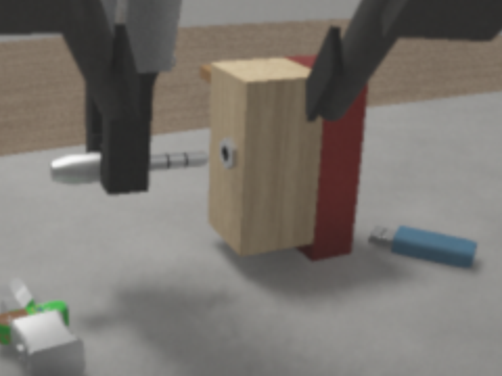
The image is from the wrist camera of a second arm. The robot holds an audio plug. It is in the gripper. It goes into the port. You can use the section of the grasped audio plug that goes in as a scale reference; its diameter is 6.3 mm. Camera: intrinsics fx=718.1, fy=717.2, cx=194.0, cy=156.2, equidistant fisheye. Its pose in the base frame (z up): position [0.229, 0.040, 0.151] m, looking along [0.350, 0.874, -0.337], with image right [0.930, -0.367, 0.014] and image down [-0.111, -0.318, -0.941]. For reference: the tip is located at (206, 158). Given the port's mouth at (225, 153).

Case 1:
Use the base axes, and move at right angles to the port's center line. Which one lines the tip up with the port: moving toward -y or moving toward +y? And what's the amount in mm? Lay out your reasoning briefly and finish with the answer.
Move toward the bottom of the picture ≈ -0.9 mm, along [0.00, -0.36, -0.93]
Move further from the camera ≈ 7.2 mm, along [0.00, 0.93, -0.36]
y: -0.9 × -0.36 + 7.2 × 0.93 = 7.0 mm
=> 7.0 mm +y

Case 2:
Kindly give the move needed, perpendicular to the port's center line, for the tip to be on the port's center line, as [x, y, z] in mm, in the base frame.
[0.0, 7.1, -1.7]

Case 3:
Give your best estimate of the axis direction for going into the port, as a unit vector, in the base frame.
[1.00, 0.00, 0.00]

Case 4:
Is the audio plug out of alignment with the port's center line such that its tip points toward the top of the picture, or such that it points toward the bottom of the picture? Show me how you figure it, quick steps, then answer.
Tip at (206, 158)
50 mm back along its center line: (84, 168)
If it were straight, that would be at (83, 173)
The difference has a component of 4.2 px toward the top of the picture
At about 2.64 px/mm, that's 4.2 / 2.64 = 1.6 mm
Its rear end leans asin(1.6 / 50) = 2° that way, so its tip points toward the bottom of the picture
=> down

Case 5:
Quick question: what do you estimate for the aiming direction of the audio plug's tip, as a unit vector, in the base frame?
[1.00, 0.01, -0.04]

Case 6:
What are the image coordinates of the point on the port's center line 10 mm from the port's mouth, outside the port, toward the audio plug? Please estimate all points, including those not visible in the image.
(203, 156)

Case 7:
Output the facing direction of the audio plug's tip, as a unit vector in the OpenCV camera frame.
[0.93, -0.08, 0.37]

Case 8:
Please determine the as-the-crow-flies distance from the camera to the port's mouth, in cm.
29.9 cm

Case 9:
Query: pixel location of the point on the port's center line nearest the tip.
(199, 156)

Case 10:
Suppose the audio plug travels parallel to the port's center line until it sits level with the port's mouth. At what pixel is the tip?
(232, 155)
